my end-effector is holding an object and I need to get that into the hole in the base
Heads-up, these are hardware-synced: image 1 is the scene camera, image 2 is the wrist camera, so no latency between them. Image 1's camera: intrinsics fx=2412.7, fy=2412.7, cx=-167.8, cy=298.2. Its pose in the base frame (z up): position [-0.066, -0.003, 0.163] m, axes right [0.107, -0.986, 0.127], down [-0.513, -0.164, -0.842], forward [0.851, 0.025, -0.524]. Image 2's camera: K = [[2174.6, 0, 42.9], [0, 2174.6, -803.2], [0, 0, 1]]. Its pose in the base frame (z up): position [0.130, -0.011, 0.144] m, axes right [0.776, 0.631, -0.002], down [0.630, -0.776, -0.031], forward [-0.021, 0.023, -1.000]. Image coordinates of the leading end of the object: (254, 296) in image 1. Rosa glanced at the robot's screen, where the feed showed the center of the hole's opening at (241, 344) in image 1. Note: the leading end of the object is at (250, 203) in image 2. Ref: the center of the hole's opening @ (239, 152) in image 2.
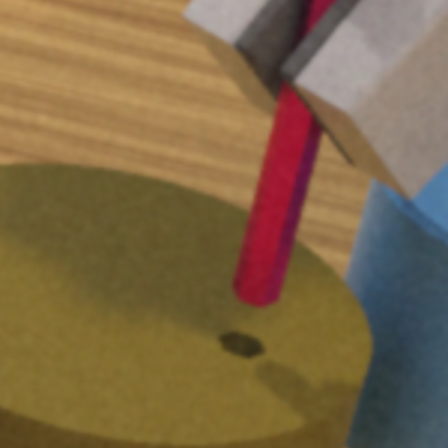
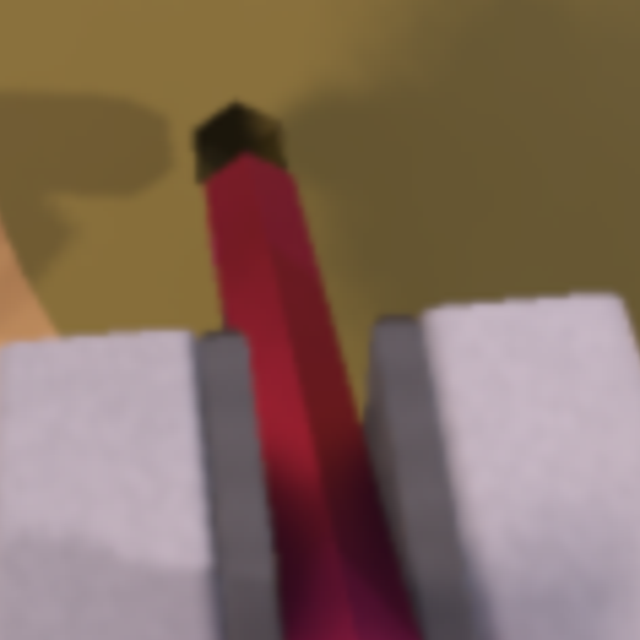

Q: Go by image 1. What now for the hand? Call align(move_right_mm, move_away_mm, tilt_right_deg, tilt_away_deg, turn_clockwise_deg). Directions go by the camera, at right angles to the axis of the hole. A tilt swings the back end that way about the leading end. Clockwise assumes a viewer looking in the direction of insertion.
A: align(0.0, 0.0, 0, 0, 0)
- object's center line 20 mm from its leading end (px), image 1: (294, 140)
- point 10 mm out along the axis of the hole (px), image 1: (260, 270)
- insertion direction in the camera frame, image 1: [-0.13, 0.84, 0.52]
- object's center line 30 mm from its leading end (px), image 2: (323, 535)
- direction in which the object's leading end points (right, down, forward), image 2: [0.00, 0.03, 1.00]
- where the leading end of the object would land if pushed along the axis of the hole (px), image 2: (239, 153)
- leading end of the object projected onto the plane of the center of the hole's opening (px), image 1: (241, 344)
